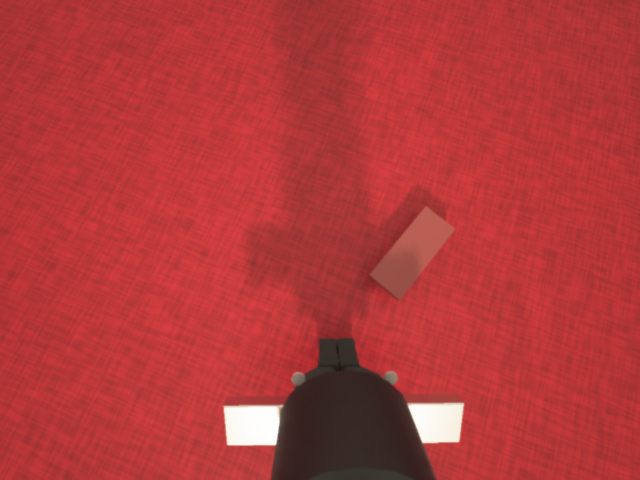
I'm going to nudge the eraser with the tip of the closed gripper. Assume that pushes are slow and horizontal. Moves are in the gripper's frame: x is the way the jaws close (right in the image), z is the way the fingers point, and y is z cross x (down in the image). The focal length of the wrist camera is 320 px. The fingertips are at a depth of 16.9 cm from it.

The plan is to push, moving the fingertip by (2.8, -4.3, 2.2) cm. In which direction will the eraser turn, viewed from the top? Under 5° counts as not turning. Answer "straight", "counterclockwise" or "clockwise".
clockwise

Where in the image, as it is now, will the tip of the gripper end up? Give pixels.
(383, 261)
